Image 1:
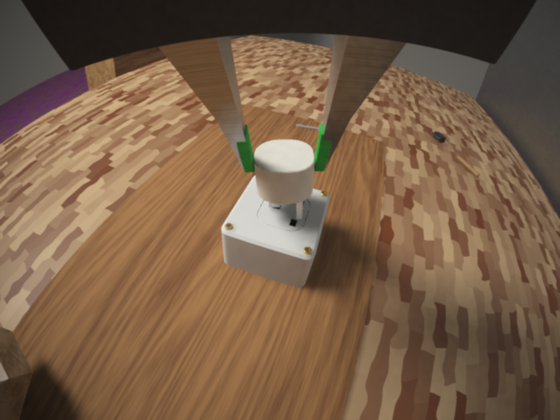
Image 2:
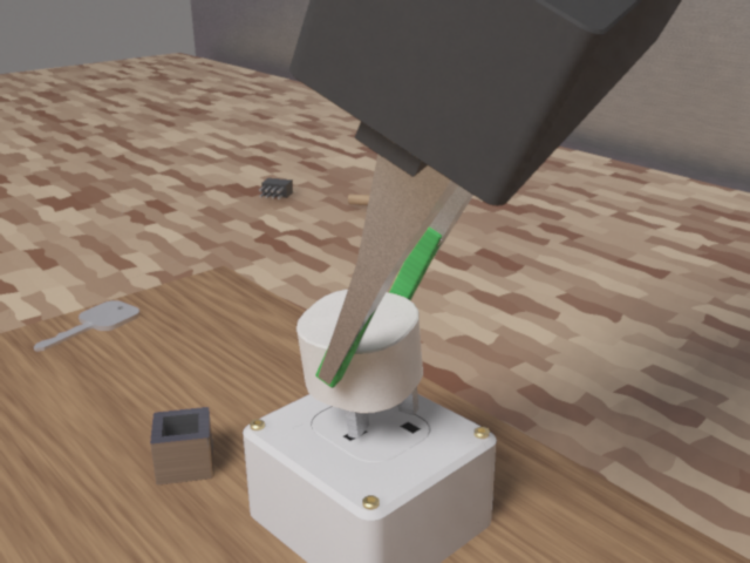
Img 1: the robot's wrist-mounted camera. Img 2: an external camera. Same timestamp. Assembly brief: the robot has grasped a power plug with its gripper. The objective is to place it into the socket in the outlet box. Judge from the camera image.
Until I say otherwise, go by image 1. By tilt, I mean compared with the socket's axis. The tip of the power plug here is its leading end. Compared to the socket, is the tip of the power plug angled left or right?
Right.

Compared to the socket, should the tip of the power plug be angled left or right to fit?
Left.

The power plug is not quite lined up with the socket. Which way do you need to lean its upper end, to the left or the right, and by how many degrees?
To the right, 7°

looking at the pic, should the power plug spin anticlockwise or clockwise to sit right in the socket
clockwise
